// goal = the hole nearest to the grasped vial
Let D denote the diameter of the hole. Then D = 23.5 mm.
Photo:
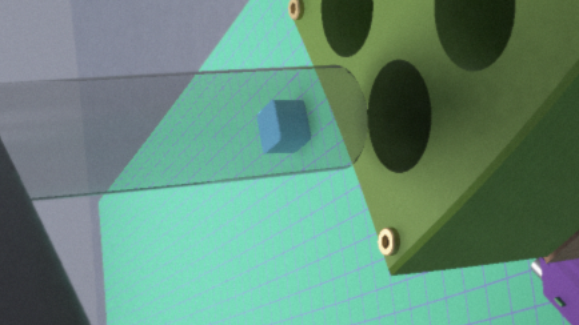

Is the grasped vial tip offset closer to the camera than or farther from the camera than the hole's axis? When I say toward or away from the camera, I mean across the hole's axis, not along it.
farther
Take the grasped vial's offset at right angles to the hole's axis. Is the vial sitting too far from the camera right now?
Yes
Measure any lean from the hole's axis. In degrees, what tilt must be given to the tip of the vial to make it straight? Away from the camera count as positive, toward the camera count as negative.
-2.9°
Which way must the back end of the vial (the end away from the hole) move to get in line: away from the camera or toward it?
Away from the camera
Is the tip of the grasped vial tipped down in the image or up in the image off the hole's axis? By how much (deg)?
3.7° up
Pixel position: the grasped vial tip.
[340, 117]
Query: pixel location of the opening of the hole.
[397, 116]
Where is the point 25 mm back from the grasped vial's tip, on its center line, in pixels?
[241, 124]
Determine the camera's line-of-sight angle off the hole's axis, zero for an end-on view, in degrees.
53.2
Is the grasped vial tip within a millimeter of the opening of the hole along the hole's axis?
no
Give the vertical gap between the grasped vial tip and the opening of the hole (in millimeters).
8.8
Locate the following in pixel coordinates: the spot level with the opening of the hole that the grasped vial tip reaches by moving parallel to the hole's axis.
[372, 117]
